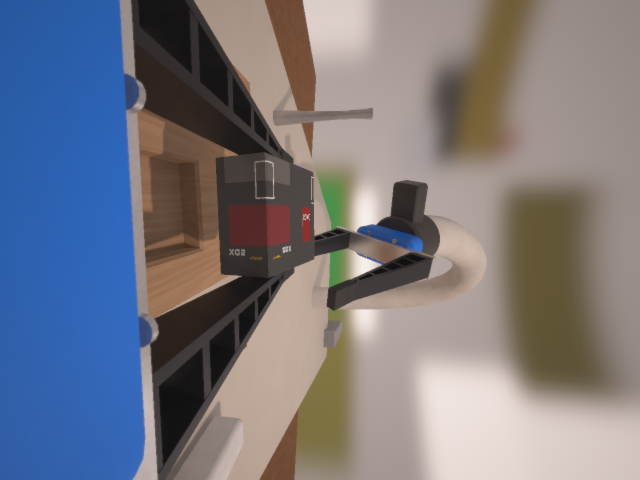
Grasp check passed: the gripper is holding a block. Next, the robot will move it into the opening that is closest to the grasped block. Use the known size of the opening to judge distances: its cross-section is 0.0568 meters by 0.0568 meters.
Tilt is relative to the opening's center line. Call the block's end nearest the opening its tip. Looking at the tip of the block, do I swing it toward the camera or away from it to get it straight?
Toward
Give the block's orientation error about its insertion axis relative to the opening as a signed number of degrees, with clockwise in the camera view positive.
3°
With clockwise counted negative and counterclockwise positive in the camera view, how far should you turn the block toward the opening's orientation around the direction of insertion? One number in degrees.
+3°
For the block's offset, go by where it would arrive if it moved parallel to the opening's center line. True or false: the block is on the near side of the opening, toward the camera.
False
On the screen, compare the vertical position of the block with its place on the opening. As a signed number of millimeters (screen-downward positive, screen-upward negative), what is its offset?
+5.9 mm
